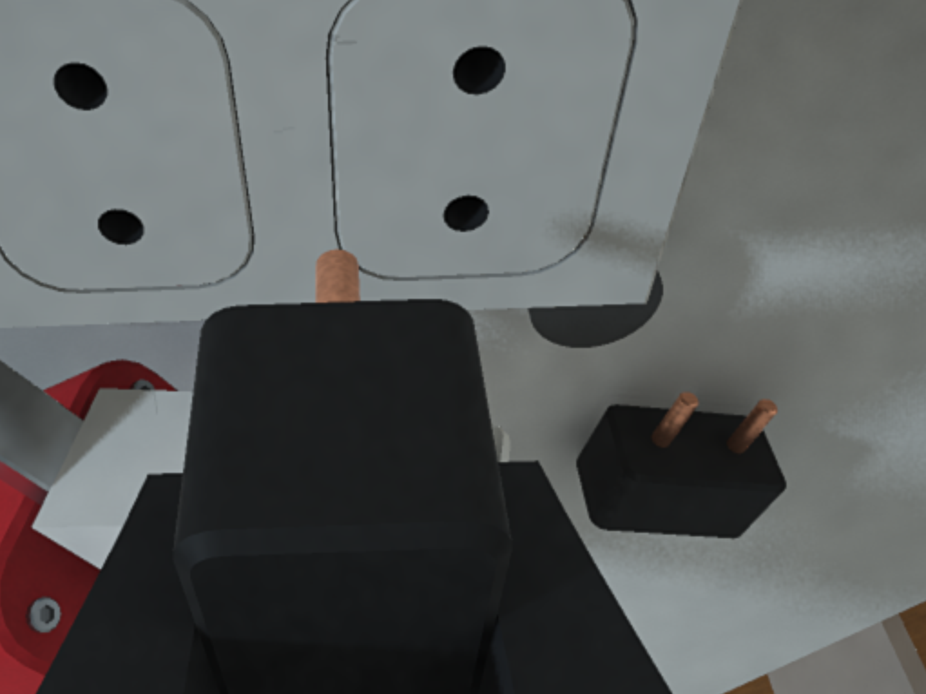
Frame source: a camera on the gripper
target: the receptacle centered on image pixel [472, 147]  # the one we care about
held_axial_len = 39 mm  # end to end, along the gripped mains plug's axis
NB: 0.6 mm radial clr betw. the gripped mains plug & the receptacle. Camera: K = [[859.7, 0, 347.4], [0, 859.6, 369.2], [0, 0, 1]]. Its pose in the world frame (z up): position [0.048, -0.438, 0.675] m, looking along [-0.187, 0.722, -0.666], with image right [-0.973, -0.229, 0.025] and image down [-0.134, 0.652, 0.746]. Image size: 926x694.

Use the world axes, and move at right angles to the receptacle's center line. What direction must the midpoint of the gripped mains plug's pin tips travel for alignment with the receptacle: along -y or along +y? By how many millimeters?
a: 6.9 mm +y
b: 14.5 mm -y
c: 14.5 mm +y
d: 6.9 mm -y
b
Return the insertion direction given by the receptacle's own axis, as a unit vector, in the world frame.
[0.00, 0.00, -1.00]
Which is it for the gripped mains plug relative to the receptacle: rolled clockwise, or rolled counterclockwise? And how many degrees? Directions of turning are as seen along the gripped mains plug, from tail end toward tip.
0 degrees
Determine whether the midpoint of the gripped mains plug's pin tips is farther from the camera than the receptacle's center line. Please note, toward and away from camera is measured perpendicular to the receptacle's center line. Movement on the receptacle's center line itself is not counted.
yes
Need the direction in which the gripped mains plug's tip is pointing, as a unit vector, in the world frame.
[0.00, 0.00, -1.00]
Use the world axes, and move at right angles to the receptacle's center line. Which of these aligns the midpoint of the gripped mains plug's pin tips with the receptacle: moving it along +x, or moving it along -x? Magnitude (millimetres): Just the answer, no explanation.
-x, 12.6 mm
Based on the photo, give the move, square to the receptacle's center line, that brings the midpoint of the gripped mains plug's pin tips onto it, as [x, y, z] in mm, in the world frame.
[-12.6, -14.5, 0.0]
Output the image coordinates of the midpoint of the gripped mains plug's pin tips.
(339, 327)
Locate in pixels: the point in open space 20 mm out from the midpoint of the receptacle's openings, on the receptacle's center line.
(496, 263)
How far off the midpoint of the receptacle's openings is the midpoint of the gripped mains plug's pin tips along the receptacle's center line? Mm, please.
17.5 mm
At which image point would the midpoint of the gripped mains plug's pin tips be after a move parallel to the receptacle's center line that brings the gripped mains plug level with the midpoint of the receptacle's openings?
(337, 227)
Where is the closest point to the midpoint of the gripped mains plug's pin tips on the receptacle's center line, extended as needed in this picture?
(493, 246)
